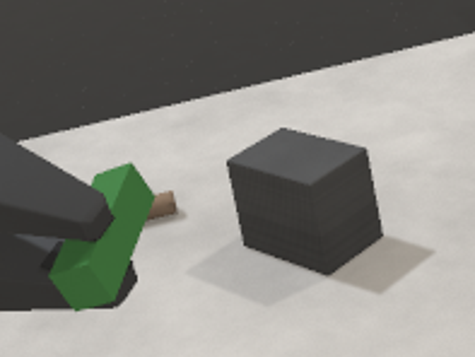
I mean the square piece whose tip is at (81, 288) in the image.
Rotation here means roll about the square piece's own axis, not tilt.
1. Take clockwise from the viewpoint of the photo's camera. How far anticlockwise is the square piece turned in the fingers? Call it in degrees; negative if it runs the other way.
17
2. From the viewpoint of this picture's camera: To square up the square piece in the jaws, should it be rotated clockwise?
Yes
